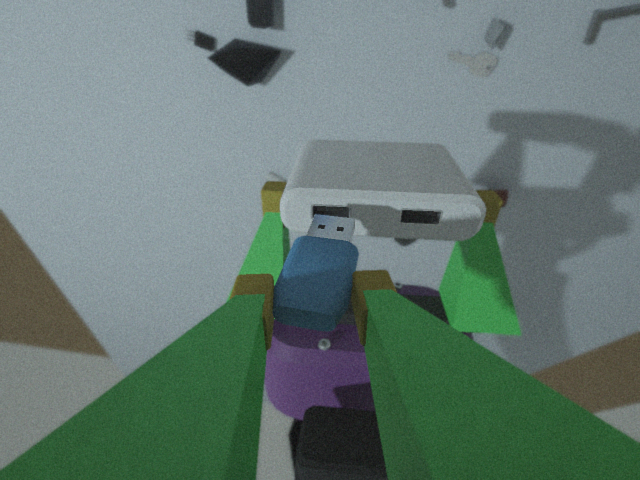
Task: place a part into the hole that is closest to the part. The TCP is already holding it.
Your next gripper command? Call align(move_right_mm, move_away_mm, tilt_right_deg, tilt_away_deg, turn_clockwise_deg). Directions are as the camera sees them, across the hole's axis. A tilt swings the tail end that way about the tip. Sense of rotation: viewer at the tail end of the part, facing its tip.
align(-1.4, 3.5, 8, -7, 1)
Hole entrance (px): [331, 212]
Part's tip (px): [334, 222]
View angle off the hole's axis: 29.5°
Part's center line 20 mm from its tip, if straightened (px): [331, 263]
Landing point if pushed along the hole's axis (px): [336, 203]
